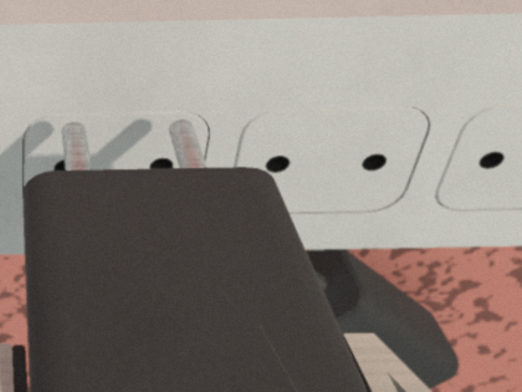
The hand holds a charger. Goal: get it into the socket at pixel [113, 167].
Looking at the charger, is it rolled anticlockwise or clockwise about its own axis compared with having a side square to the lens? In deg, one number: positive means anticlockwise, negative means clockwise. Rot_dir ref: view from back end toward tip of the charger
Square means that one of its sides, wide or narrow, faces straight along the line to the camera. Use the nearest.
-12

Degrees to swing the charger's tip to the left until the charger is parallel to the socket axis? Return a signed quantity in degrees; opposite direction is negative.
1

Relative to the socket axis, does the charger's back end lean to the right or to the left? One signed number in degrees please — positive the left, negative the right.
1

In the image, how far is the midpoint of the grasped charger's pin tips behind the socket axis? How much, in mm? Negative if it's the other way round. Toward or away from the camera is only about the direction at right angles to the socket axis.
-16

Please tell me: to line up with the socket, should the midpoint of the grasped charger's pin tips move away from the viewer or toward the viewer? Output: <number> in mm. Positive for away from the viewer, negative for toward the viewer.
16
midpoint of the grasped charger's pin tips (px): [126, 127]
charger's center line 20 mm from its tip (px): [147, 220]
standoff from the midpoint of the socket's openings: 7 mm
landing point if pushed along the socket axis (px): [120, 102]
